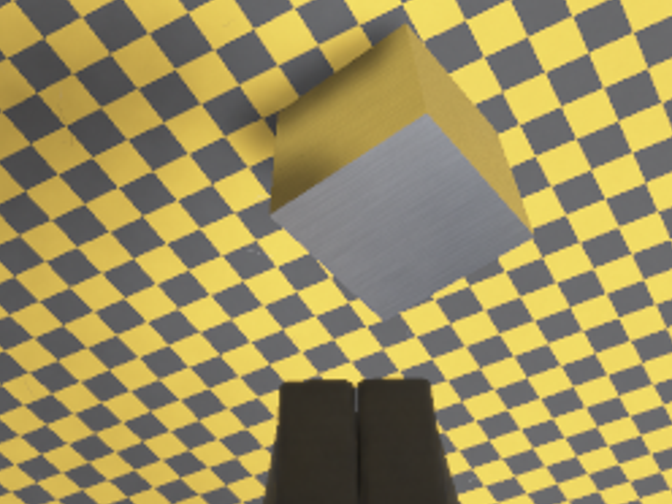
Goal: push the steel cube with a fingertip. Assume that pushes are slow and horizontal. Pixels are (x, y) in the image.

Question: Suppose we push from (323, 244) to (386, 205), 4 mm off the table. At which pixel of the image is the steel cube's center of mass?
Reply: (395, 169)

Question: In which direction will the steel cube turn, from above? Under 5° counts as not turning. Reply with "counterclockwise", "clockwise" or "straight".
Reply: counterclockwise
